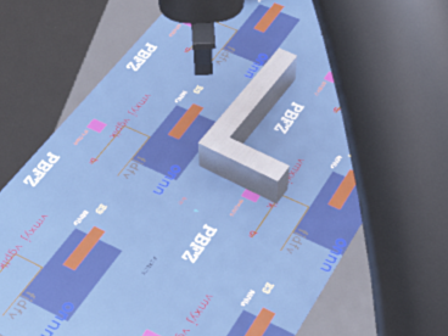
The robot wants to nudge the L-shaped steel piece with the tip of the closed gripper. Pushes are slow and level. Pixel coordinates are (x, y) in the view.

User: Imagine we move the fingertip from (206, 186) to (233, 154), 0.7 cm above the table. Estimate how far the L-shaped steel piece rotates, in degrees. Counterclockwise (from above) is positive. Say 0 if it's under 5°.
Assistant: 0
